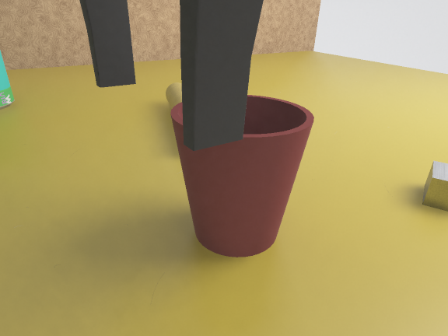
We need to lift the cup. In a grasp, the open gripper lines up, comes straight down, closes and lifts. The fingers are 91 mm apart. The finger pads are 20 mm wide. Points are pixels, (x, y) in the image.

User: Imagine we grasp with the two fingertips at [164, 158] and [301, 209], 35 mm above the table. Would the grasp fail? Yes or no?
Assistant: No
